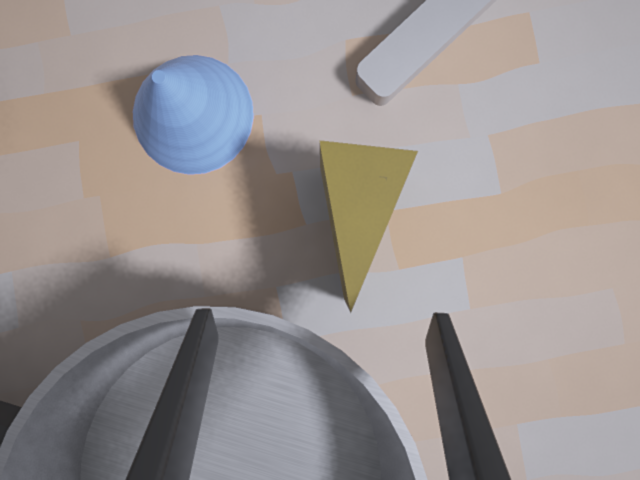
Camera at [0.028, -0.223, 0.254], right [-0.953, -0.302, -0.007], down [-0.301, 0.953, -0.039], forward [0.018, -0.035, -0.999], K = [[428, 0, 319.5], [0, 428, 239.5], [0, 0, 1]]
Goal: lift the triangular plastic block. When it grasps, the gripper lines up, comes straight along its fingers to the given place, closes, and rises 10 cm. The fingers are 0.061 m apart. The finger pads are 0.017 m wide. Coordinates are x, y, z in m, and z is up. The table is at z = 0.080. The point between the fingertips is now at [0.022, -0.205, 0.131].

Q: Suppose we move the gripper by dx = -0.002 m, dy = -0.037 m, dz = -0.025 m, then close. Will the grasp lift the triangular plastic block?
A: Yes.

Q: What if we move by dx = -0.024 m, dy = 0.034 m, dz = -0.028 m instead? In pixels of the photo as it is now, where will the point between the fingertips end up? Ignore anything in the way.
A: [358, 428]

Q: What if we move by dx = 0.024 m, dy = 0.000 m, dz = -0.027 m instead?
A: [255, 290]

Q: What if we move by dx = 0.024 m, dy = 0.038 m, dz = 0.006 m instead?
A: [195, 438]

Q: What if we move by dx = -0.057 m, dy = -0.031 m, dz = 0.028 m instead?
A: [611, 291]

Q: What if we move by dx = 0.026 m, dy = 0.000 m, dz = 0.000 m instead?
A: [234, 296]

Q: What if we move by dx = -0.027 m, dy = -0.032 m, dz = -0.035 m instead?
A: [419, 248]

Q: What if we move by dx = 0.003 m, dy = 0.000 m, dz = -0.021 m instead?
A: [313, 312]
